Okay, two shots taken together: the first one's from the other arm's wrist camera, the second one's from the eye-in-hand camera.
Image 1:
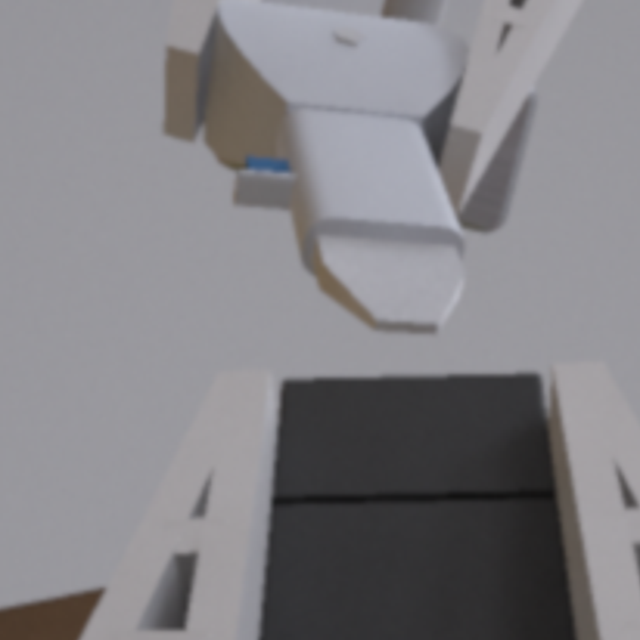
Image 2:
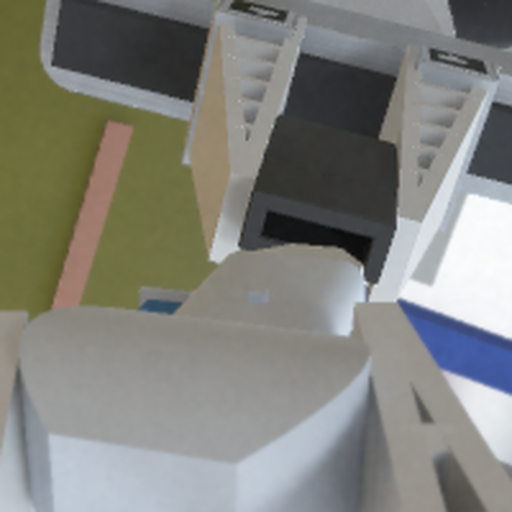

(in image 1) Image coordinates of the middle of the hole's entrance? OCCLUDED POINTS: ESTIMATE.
[412, 417]
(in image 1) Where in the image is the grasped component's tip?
[406, 327]
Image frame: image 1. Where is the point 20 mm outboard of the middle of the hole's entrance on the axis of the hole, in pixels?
[409, 284]
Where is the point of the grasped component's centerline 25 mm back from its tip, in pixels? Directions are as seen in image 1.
[367, 198]
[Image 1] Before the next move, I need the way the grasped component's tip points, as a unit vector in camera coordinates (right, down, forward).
[0.18, 0.67, -0.72]
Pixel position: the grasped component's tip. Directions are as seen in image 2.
[316, 250]
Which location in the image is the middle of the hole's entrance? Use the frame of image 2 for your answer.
[315, 237]
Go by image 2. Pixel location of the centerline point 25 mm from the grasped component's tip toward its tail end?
[266, 319]
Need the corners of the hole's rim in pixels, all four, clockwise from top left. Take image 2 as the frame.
[267, 211], [372, 239], [364, 263], [260, 236]
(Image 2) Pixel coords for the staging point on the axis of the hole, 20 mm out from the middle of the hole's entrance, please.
[307, 289]
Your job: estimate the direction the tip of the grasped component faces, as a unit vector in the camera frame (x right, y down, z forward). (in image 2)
[0.34, -0.43, 0.83]
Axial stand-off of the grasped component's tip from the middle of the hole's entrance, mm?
20.8 mm
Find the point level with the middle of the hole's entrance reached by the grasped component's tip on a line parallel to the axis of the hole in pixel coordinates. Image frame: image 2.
[324, 200]
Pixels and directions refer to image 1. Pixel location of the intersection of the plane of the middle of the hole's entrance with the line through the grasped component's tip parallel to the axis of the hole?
[409, 466]
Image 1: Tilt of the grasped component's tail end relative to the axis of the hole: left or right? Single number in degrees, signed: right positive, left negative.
-9.9
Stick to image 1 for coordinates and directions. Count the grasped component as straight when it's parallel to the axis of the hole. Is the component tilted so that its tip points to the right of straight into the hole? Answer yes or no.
yes
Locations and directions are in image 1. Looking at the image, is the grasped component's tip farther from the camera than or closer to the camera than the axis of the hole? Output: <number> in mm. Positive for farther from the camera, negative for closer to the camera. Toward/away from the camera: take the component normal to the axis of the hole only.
6.1
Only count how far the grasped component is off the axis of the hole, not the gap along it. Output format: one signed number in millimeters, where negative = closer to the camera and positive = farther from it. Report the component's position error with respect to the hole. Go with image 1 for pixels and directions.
6.1
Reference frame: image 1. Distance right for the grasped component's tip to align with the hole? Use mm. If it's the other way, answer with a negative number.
0.3
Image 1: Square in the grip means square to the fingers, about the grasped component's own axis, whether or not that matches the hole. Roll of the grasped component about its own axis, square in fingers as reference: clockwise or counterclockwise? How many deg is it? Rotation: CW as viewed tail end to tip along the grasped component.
0.8° clockwise
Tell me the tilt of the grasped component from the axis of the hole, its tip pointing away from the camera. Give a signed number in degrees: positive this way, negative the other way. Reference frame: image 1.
0.0
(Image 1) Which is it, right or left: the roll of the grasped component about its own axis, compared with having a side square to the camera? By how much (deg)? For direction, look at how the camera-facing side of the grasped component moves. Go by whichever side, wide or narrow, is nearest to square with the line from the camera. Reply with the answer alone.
25.9° right
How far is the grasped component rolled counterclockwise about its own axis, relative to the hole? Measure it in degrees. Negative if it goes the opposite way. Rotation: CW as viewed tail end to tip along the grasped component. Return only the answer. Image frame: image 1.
13.5
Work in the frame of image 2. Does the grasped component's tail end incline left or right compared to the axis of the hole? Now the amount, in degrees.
9.9° left
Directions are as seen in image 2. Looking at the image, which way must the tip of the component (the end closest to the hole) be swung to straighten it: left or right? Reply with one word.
left
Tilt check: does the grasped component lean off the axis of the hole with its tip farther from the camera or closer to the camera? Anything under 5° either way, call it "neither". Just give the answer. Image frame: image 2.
neither
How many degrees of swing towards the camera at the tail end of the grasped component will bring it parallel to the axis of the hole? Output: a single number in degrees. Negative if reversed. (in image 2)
-1.1
